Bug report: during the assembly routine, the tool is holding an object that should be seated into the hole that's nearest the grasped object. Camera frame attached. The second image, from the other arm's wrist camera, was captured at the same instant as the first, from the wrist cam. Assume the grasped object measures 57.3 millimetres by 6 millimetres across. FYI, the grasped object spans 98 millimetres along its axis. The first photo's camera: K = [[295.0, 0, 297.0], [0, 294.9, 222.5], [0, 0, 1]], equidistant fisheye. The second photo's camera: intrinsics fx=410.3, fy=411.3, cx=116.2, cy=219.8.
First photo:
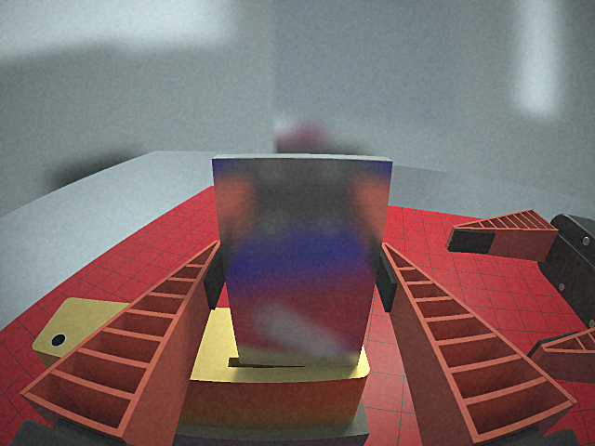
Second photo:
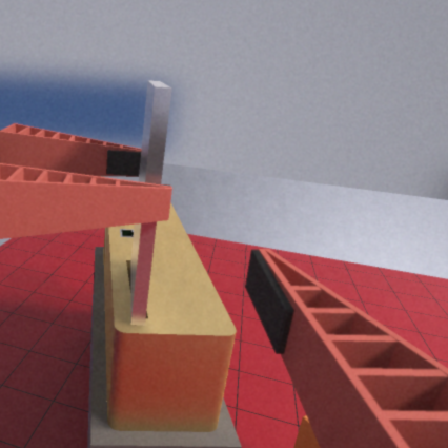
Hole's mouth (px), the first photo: (287, 362)
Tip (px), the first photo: (298, 361)
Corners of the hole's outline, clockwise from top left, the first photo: (229, 357), (344, 354), (346, 364), (227, 367)
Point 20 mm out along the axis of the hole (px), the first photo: (286, 335)
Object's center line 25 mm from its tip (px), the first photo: (299, 326)
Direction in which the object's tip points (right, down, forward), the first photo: [-0.01, 0.91, 0.42]
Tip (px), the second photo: (136, 291)
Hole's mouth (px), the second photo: (135, 285)
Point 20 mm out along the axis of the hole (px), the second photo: (139, 250)
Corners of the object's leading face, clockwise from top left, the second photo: (130, 264), (141, 265), (144, 326), (130, 324)
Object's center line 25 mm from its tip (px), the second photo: (141, 245)
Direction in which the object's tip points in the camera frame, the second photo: [-0.07, 0.93, 0.36]
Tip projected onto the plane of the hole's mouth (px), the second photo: (136, 291)
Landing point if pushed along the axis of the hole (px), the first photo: (298, 362)
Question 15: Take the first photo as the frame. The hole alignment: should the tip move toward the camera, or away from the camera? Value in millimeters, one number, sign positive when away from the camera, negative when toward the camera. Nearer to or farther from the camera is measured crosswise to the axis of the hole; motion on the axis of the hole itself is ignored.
-0.2
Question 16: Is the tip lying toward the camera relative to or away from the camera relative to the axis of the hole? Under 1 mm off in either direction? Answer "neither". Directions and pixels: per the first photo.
neither
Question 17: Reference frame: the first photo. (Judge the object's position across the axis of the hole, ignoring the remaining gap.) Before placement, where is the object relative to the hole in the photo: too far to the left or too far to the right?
It's too far to the right.
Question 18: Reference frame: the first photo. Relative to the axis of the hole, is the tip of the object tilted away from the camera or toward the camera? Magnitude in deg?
Toward, 1 degree
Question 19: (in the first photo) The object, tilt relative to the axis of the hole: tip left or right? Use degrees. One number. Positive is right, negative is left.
0
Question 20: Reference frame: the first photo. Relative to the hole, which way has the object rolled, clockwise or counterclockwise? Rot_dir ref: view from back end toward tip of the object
Clockwise
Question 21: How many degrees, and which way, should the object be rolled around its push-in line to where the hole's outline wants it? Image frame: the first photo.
4° counterclockwise.
